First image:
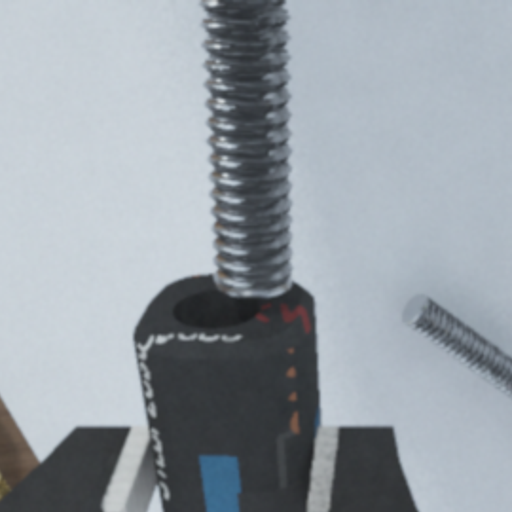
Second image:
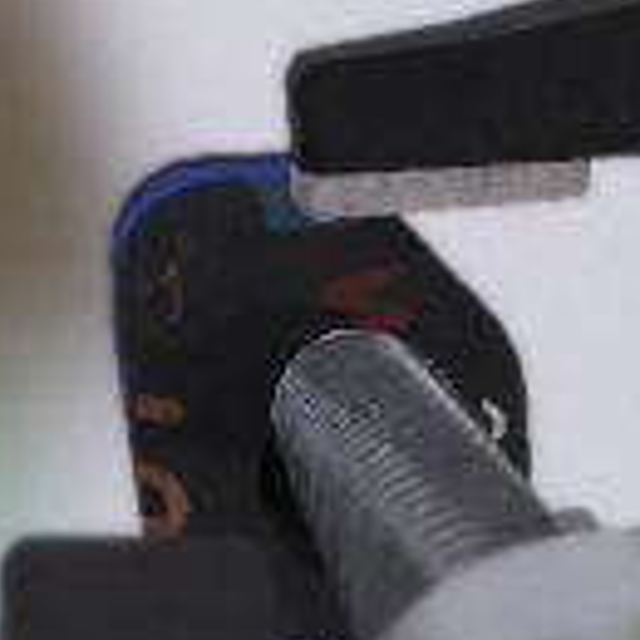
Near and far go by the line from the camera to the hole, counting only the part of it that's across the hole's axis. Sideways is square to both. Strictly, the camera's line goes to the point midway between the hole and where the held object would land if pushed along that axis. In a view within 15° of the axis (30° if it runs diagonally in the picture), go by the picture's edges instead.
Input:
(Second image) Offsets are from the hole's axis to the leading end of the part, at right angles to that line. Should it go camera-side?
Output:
No.

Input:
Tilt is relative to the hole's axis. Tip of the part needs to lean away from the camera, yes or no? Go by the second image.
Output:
No

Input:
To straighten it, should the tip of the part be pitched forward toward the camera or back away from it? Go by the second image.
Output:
The tip should be pitched forward toward the camera.
